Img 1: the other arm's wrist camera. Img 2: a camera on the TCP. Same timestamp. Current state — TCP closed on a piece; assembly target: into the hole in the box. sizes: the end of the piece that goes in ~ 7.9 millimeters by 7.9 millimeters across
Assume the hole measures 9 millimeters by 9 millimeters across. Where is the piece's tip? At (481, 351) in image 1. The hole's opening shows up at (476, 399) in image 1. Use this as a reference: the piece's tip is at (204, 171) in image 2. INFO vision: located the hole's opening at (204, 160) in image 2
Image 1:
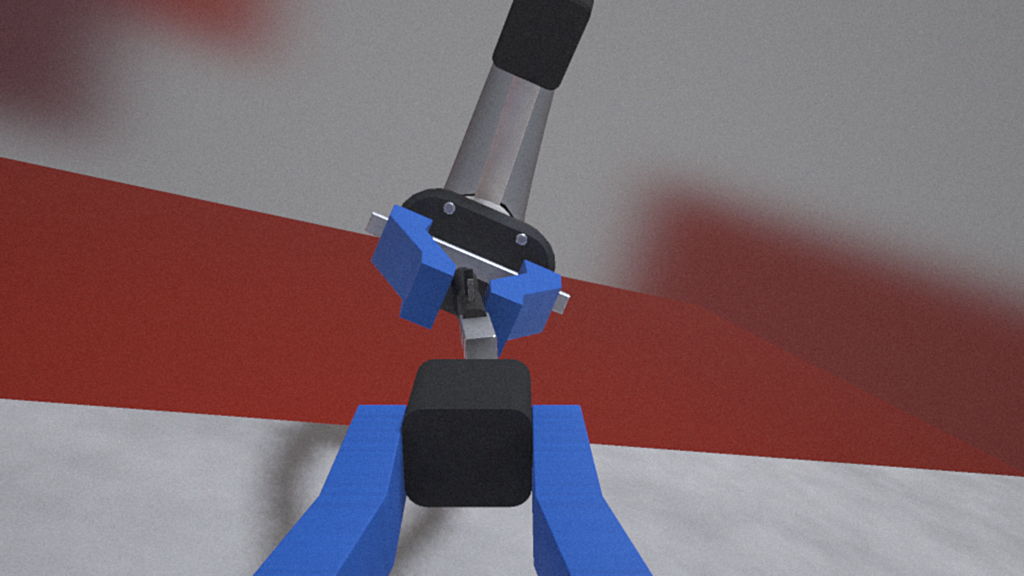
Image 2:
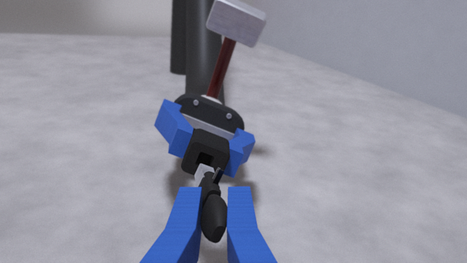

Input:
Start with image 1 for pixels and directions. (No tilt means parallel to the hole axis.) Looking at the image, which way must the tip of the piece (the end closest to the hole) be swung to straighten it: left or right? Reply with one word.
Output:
left
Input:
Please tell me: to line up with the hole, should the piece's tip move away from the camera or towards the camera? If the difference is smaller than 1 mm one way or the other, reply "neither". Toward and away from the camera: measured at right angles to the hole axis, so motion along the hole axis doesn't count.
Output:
away
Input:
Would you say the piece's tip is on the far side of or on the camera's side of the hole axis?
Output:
camera's side
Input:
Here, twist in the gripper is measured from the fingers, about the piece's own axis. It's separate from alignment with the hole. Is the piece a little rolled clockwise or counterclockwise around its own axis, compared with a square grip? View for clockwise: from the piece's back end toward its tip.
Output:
clockwise
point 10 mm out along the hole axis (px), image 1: (479, 379)
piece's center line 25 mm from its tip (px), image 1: (471, 315)
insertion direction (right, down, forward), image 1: [0.00, 0.33, -0.94]
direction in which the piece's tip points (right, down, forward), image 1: [0.16, 0.33, -0.93]
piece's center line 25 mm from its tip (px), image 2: (209, 195)
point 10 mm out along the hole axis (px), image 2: (203, 167)
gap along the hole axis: 21 mm
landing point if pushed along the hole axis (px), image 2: (205, 157)
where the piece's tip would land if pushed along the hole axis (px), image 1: (477, 390)
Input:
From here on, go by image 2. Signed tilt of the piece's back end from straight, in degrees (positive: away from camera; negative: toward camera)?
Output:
+2.0°
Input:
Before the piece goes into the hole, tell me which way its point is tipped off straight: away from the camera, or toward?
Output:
Toward
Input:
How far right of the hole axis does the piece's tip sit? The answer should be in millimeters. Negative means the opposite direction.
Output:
0
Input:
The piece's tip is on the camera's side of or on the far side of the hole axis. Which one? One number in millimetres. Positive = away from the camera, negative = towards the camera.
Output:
-2
